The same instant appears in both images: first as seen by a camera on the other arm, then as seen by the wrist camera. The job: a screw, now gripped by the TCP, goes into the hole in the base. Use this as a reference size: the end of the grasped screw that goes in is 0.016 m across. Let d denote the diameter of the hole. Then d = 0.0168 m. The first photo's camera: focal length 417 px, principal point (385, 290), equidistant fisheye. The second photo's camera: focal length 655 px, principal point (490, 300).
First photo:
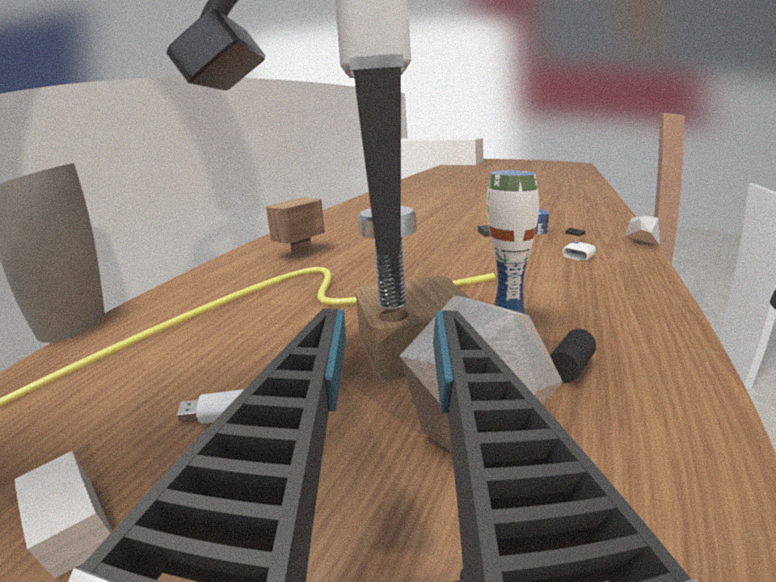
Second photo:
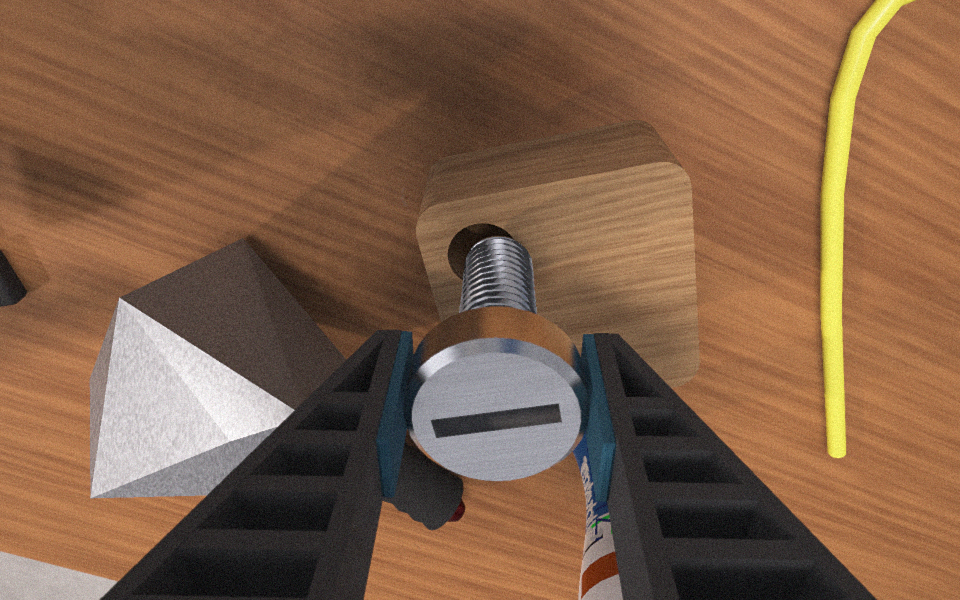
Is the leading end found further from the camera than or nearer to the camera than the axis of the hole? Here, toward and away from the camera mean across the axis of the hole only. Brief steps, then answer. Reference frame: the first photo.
The first photo: leading end at (392, 304), hole at (393, 315)
The second photo: leading end at (498, 265), hole at (483, 255)
Let g be the gap along the axis, d the offset away from the first photo's camera, and s the offset to the right in the first photo
s ≈ -0.3 mm
In the first photo it looks 6.3 mm out along the axis: 0.9 g + 0.44 d = 6.3
In the second photo it looks 3.6 mm across the axis (right is positive): 1.0 d + 0.01 s = 3.6
Solving: g = 5.2 mm, d = 3.6 mm
Final answer: Further

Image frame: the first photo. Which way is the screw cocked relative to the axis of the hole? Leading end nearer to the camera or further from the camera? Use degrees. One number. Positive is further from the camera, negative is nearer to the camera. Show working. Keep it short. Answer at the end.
Leading end at (392, 304)
20 mm back along its center line: (390, 270)
If it were straight, that would be at (390, 270)
The difference has a component of 0.2 px nearer to the camera
At about 0.62 px/mm, that's 0.2 / 0.62 = 0.3 mm
Its rear end leans asin(0.3 / 20) = 1° that way, so its leading end points further from the camera
Final answer: 1

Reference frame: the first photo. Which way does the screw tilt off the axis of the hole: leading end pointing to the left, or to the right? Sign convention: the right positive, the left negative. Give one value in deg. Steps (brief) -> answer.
Leading end at (392, 304)
20 mm back along its center line: (390, 270)
If it were straight, that would be at (390, 270)
The difference has a component of 0.0 px to the right
At about 1.84 px/mm, that's 0.0 / 1.84 = 0.0 mm
Its rear end leans asin(0.0 / 20) = 0° that way
Final answer: 0

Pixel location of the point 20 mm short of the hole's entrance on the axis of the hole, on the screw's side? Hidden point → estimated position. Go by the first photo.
(391, 281)

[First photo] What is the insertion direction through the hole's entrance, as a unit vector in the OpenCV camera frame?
[0.06, 0.92, 0.38]

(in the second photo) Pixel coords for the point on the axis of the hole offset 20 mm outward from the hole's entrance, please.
(482, 299)

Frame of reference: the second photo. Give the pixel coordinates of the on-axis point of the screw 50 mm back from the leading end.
(496, 408)

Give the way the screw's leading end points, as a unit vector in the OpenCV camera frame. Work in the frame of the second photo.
[0.02, -0.52, 0.85]

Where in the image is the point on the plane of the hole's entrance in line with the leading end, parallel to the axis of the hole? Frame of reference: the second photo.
(498, 254)

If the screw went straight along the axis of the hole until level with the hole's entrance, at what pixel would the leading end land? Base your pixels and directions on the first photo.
(392, 312)

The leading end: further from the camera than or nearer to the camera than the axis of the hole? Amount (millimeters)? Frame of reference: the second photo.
Nearer, 0.2 mm
